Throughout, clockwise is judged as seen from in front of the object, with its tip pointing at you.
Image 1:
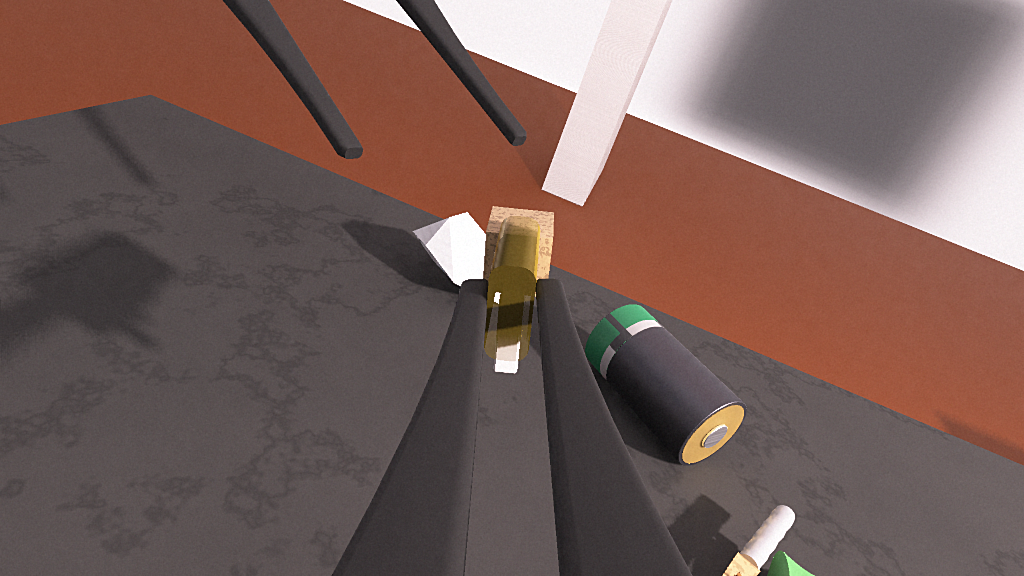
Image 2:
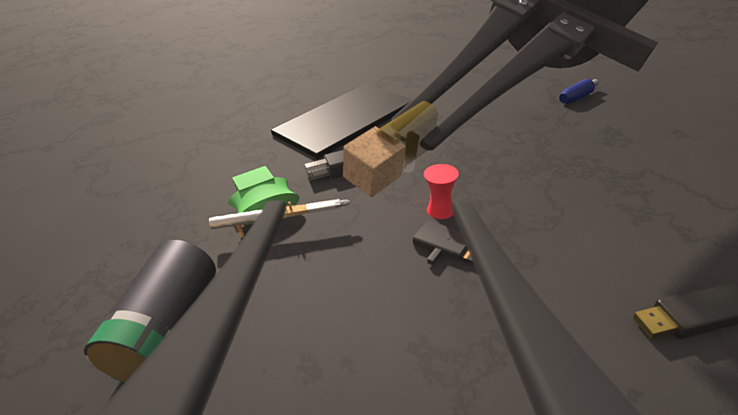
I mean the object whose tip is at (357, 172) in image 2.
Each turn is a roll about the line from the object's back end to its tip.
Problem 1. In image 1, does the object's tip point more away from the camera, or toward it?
away
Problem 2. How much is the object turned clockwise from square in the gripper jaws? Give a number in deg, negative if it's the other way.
-5
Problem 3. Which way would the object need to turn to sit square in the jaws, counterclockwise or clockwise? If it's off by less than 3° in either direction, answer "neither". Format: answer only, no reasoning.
clockwise
